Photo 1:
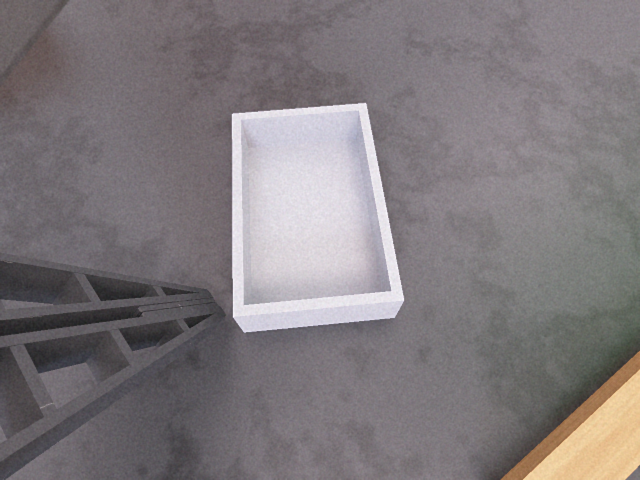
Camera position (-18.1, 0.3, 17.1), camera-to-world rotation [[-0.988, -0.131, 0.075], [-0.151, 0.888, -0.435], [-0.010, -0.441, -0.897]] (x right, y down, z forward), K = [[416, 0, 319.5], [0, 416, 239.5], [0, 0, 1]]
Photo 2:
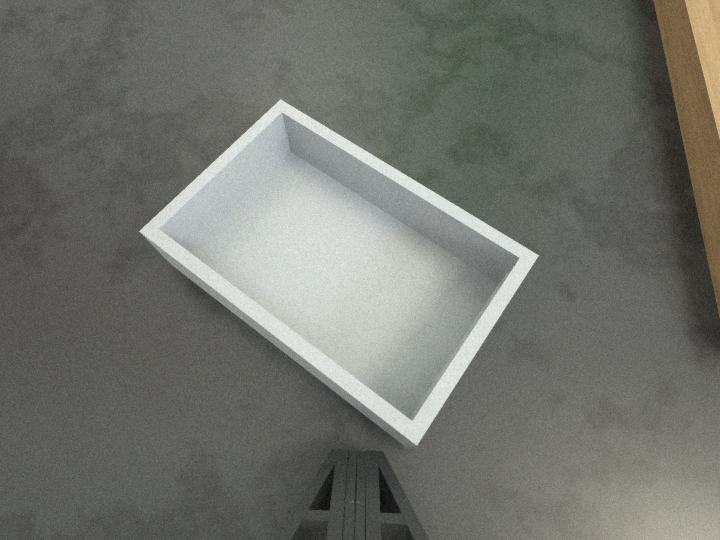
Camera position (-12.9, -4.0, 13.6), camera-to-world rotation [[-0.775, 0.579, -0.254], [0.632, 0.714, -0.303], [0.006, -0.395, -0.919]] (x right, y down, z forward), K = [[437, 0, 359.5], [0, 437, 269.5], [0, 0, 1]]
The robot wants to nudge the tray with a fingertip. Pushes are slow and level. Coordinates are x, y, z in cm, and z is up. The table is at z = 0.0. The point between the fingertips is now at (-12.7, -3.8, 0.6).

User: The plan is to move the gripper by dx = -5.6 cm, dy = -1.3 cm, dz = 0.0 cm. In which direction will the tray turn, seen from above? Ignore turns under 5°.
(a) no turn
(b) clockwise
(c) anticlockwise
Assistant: c

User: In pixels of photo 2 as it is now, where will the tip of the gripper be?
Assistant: (470, 310)

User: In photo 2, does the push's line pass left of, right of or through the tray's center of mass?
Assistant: Right of it

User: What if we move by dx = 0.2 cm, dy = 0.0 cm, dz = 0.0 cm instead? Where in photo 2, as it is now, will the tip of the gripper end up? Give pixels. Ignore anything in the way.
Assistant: (349, 478)

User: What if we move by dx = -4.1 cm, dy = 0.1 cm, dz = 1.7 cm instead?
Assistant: (482, 369)
